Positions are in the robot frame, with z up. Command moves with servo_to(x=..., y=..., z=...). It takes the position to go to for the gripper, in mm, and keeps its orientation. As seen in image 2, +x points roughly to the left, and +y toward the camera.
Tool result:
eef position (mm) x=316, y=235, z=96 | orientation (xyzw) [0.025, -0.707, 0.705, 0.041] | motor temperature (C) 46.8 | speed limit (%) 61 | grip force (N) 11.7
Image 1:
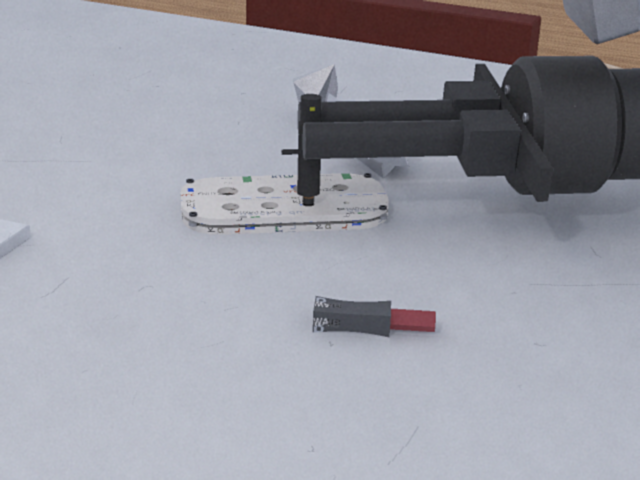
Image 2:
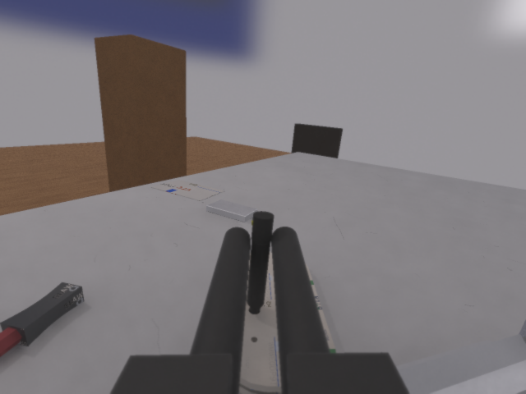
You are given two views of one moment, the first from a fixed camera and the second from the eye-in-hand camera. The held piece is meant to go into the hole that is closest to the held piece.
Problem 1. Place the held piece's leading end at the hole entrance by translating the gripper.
servo_to(x=316, y=235, z=95)
